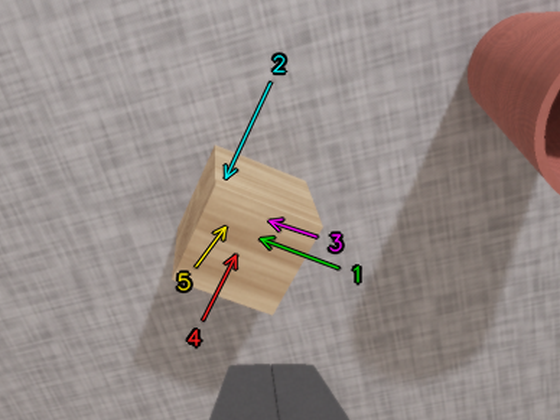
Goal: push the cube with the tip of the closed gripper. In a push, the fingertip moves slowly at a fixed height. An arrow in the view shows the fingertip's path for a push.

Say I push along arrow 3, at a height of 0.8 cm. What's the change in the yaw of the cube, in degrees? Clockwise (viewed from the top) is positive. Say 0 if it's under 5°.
0
